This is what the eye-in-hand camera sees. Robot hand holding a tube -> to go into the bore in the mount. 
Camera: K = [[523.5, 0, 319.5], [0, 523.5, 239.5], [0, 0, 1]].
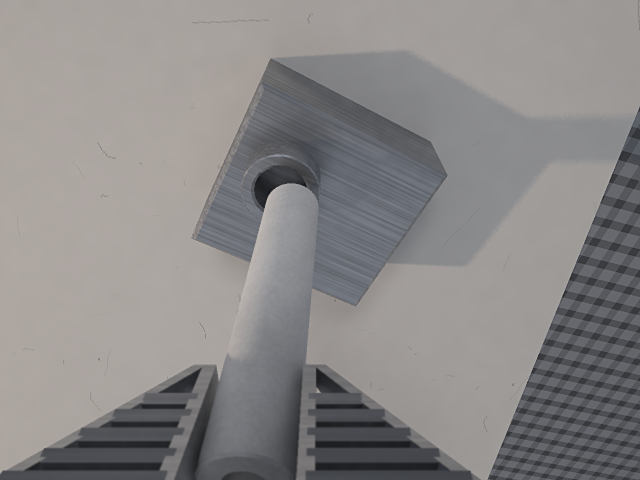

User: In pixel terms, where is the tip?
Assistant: (292,207)

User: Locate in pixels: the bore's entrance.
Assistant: (280,192)

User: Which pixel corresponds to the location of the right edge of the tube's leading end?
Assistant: (318,210)

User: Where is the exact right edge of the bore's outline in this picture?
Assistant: (306,195)

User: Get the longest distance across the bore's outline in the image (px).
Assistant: 53 px

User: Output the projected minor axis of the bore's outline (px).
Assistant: 47 px

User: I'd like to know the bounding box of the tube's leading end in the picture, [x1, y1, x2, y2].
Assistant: [266, 183, 318, 229]

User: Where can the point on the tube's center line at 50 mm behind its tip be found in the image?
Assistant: (270,334)

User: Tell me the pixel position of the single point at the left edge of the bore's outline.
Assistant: (253,189)

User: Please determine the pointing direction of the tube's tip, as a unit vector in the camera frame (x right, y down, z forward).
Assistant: [0.04, -0.54, 0.84]

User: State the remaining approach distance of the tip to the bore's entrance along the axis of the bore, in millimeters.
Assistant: 8 mm

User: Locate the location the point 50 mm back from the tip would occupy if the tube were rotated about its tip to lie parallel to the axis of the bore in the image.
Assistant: (280,330)

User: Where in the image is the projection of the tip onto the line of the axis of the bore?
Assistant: (278,204)

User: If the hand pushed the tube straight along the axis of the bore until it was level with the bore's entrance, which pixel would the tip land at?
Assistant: (293,194)

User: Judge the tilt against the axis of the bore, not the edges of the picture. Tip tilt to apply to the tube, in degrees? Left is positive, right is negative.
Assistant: +2°

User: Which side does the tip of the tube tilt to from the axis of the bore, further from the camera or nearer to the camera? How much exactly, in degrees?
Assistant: Nearer, 1 degree

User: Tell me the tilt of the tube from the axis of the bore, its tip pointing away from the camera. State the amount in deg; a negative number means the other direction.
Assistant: -1

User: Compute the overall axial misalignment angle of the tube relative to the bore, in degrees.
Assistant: 2 degrees
